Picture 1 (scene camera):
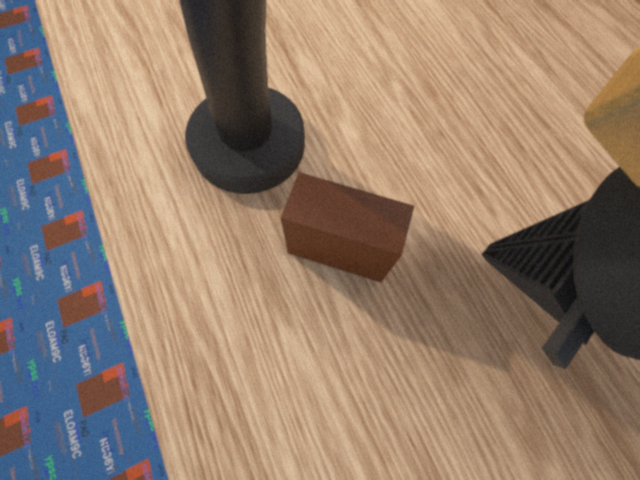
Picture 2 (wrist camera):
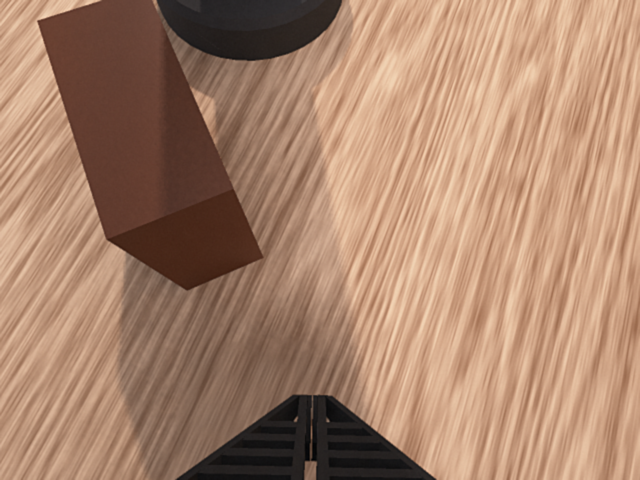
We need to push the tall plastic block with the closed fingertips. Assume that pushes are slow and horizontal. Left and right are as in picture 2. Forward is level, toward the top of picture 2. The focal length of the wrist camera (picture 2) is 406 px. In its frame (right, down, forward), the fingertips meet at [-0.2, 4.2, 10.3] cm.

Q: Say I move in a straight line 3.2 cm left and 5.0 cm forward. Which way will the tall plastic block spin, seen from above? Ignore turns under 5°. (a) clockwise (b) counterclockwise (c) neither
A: c
